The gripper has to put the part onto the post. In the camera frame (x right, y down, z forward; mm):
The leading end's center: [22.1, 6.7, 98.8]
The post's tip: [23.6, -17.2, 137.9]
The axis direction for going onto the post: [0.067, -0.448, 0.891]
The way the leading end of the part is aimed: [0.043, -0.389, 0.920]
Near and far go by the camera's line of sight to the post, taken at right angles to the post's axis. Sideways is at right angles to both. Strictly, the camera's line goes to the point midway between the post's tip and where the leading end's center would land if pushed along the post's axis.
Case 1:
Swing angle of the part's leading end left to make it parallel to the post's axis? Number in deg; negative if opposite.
-2
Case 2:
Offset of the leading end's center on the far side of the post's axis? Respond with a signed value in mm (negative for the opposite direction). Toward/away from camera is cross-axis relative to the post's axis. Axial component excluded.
+4.1
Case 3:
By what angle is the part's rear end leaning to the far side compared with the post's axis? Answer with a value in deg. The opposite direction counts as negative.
-3
